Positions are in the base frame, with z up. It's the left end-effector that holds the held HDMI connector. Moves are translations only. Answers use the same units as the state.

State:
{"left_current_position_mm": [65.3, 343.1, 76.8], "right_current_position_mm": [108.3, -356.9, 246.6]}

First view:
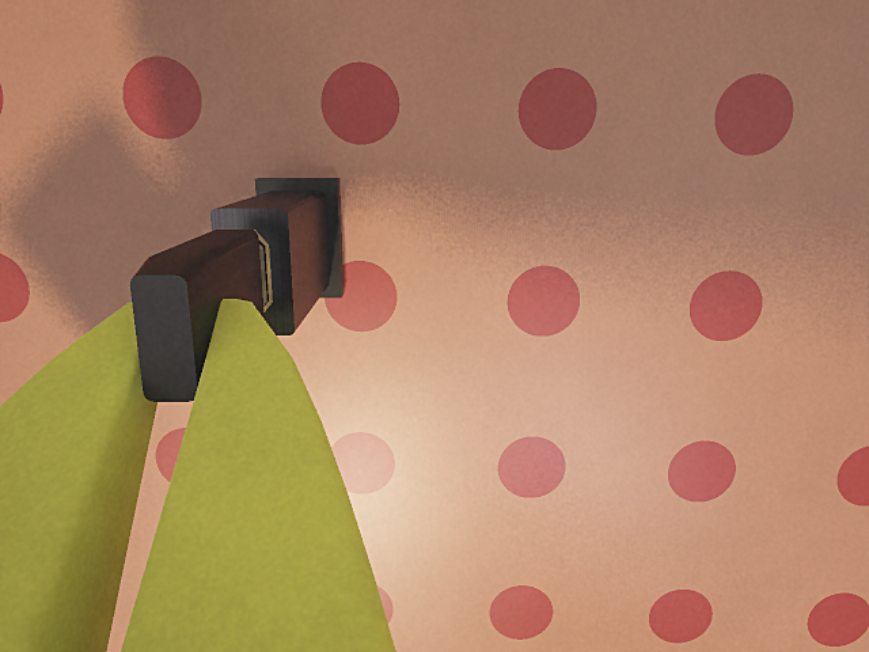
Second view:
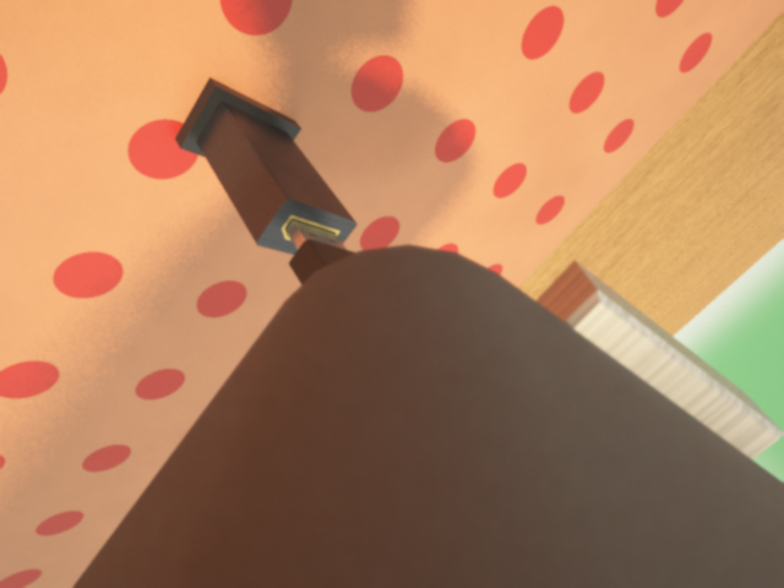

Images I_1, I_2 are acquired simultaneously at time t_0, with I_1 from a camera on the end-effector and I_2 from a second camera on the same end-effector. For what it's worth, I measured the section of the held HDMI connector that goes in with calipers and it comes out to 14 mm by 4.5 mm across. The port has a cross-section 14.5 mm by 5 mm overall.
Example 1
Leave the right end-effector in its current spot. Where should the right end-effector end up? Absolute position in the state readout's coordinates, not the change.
[108.3, -356.9, 246.6]
